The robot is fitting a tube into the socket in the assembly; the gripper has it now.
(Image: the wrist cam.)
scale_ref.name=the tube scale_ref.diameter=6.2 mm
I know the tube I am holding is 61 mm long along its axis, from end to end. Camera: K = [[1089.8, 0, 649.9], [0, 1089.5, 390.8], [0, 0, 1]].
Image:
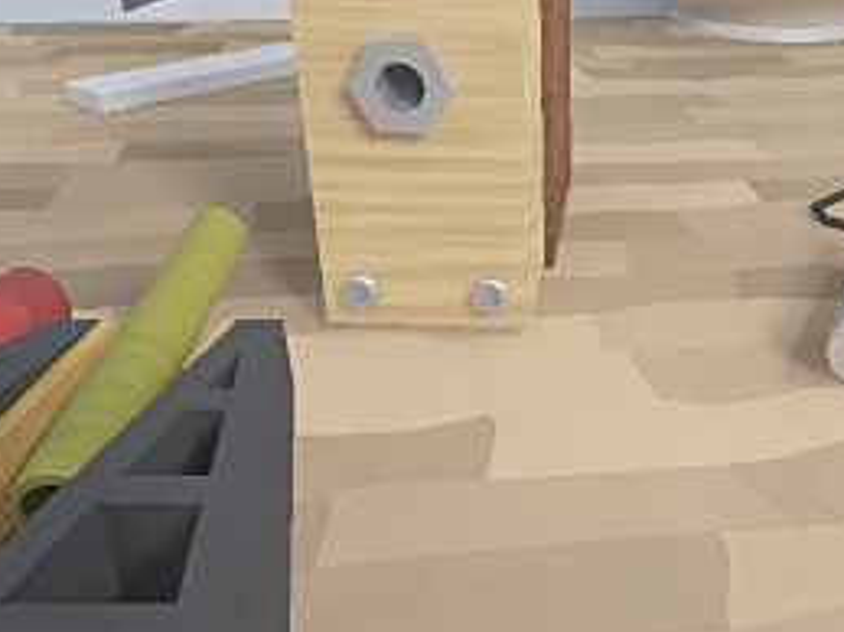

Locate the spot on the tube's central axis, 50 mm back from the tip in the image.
(99, 437)

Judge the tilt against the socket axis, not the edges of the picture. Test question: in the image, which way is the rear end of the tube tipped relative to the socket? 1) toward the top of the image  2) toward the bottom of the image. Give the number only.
1

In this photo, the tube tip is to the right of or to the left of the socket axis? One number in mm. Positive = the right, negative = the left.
-18

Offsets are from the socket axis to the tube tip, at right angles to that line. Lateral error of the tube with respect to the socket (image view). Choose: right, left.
Left

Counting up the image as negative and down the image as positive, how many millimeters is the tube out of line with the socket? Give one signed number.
+11 mm

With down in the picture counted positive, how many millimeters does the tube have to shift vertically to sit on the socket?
-11 mm

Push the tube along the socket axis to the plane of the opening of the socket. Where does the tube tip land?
(278, 170)

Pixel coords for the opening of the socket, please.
(399, 87)

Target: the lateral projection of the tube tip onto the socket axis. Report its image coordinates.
(357, 139)

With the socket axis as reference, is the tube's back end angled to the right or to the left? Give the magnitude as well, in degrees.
Right, 10°

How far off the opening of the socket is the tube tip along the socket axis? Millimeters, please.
24 mm

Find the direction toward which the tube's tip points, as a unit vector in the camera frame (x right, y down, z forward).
[-0.17, -0.44, 0.88]

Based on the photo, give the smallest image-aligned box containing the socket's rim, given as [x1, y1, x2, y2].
[374, 62, 424, 112]

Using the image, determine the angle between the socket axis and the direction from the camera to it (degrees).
18°

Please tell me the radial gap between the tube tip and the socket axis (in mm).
21 mm
